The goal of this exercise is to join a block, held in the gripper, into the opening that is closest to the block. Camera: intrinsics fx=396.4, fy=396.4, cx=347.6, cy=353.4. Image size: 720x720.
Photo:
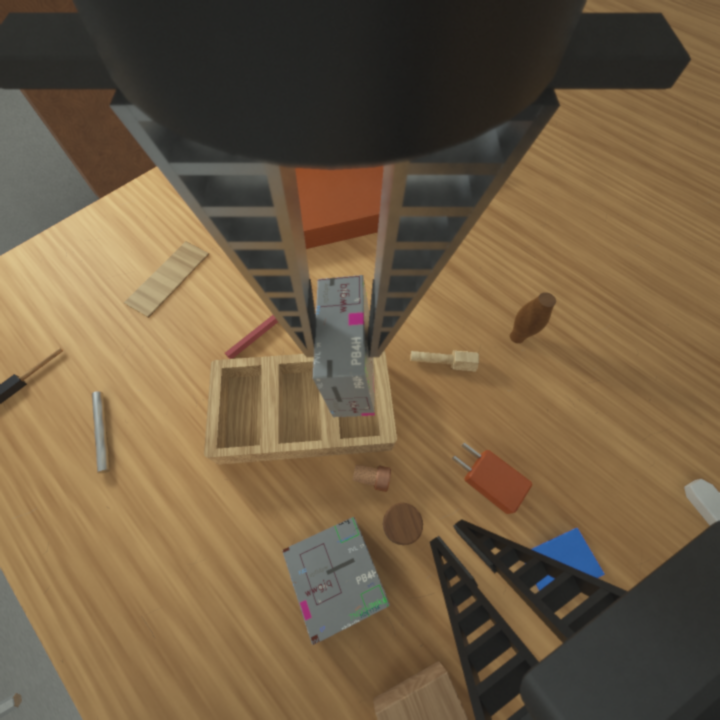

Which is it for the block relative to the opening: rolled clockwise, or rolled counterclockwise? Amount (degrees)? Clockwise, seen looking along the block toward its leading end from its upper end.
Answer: clockwise, 5°
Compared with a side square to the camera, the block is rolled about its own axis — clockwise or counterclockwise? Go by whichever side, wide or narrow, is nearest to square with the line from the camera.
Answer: clockwise
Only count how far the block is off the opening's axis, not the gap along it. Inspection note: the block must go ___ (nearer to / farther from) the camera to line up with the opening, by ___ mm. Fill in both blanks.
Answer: Farther from, 11 mm
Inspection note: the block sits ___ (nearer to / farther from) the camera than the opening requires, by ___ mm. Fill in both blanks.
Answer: Nearer to, 11 mm
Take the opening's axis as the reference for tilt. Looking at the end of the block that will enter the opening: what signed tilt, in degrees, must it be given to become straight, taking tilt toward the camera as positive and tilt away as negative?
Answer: -2°
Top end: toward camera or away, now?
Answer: away
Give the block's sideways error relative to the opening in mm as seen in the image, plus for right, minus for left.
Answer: -3 mm
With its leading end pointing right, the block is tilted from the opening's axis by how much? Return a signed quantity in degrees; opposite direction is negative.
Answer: +8
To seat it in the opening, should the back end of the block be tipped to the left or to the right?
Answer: right
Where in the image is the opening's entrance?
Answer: (357, 396)
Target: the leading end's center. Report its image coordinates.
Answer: (353, 371)
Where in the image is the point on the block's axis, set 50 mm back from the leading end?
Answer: (339, 323)
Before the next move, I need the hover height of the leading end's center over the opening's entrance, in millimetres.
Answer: 72 mm
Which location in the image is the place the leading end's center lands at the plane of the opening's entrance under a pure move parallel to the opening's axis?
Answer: (352, 410)
